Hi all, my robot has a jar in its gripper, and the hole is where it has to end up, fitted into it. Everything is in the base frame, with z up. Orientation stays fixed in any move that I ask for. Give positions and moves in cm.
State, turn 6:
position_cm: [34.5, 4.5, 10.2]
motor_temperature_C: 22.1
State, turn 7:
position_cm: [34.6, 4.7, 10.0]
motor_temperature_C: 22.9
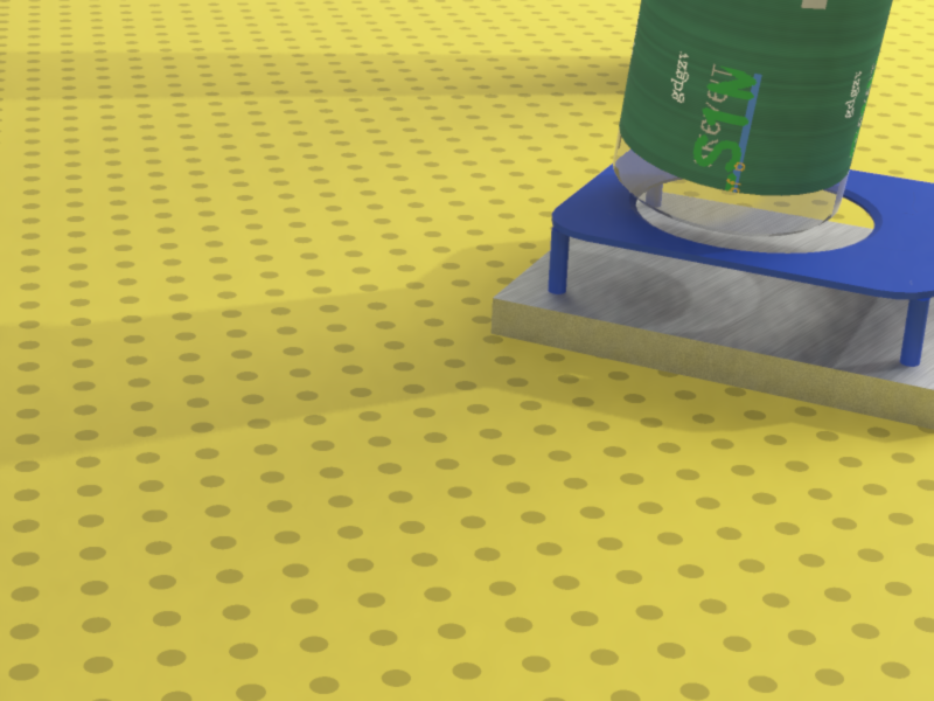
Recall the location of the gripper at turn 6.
[34.5, 4.5, 10.2]
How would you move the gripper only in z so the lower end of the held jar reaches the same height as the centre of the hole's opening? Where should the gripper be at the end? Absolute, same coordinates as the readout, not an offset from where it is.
[34.6, 4.7, 9.4]
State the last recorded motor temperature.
22.9 C
